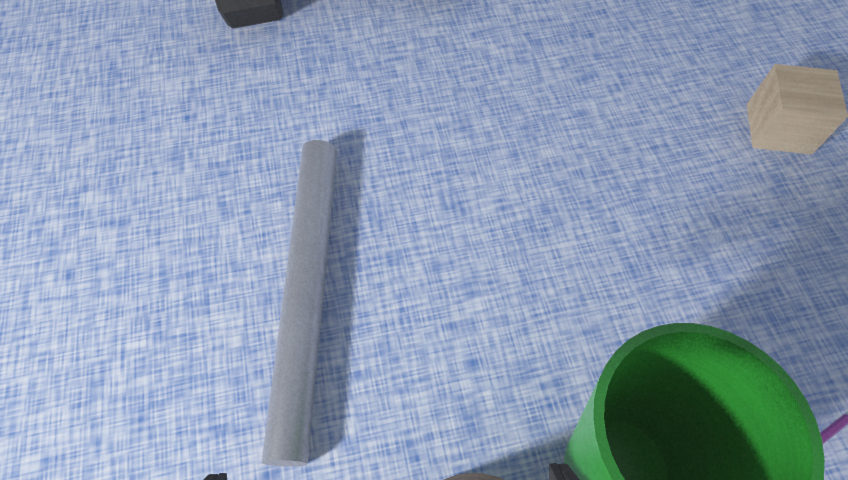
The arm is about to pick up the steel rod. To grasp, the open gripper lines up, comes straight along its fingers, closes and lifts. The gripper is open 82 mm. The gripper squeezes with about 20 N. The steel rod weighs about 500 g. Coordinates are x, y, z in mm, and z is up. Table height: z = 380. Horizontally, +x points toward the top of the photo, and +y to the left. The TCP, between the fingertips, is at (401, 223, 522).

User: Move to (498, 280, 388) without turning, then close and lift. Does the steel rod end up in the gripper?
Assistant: Yes

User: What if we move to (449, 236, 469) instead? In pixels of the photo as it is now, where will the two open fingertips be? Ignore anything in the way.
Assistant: (257, 358) and (475, 352)

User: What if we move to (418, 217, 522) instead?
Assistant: (263, 412) and (567, 403)

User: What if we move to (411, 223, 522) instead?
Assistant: (234, 439) and (544, 430)

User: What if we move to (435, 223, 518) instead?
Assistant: (251, 354) and (534, 346)

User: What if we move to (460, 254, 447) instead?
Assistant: (232, 347) and (428, 342)

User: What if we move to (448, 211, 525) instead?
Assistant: (292, 302) and (575, 294)
